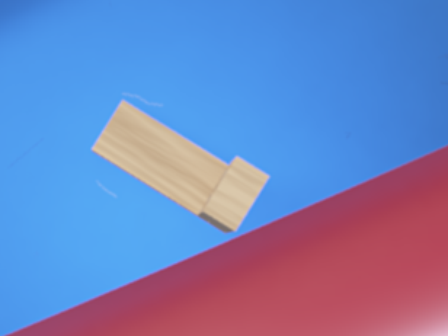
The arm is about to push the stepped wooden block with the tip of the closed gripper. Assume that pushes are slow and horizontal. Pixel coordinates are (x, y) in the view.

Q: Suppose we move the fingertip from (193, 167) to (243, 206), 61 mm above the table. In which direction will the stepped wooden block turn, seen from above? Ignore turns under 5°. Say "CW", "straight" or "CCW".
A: straight

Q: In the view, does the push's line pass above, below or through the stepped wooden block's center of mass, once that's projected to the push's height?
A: Through it

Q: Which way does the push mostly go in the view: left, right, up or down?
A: right
